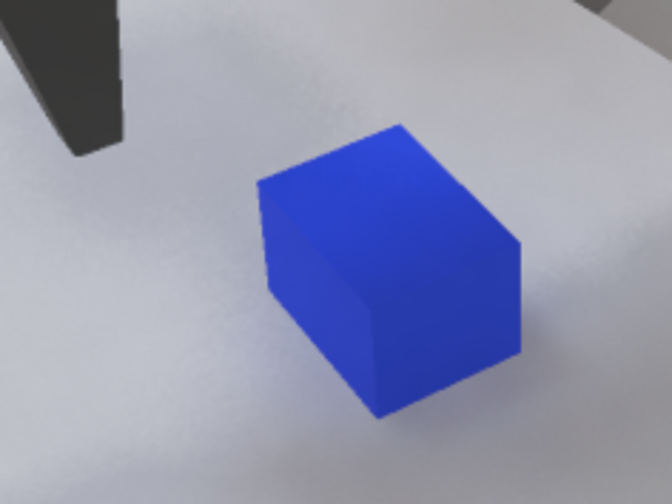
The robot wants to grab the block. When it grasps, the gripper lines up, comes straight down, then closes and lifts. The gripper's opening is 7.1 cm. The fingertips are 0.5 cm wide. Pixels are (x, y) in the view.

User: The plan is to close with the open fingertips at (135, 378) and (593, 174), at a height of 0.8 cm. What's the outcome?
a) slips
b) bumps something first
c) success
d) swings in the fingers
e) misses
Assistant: c
